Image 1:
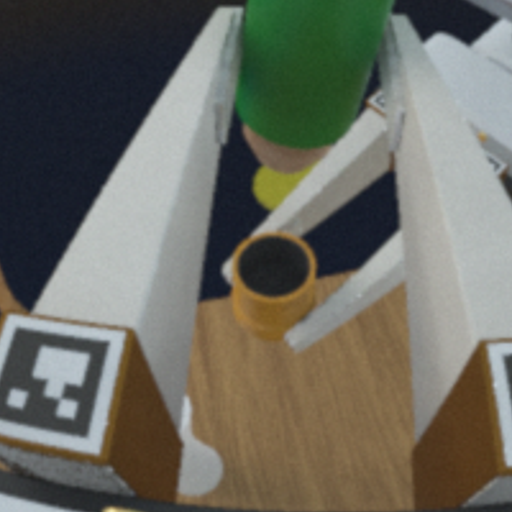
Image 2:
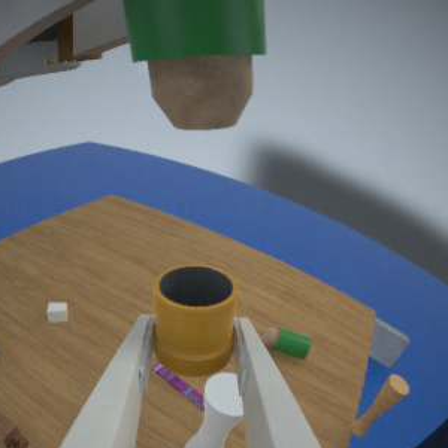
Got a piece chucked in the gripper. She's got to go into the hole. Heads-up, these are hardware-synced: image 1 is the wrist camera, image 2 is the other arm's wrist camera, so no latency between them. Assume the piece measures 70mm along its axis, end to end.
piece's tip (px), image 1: (284, 151)
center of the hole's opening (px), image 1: (273, 265)
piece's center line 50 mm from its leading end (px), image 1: (314, 20)
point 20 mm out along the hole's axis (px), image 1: (273, 236)
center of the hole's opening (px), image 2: (196, 284)
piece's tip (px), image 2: (205, 123)
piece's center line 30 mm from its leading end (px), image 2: (196, 25)
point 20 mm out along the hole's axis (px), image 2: (197, 237)
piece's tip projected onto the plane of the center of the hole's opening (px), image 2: (198, 293)
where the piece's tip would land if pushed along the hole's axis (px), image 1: (283, 256)
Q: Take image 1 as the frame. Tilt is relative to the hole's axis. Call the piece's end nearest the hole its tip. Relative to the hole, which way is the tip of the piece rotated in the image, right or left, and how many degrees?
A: Left, 8 degrees
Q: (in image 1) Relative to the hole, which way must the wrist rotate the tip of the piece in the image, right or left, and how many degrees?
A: Right, 8 degrees
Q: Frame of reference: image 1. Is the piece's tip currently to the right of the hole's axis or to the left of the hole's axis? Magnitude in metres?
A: right, 0.0038 m
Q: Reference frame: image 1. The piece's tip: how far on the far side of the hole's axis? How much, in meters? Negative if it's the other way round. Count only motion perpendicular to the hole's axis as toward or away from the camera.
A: +0.0044
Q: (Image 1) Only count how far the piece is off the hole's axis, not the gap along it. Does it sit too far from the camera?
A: Yes.
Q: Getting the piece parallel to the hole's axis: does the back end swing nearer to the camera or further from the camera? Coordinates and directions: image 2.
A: further
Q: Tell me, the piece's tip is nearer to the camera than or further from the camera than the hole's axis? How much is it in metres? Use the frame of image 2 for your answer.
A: nearer, 0.0057 m
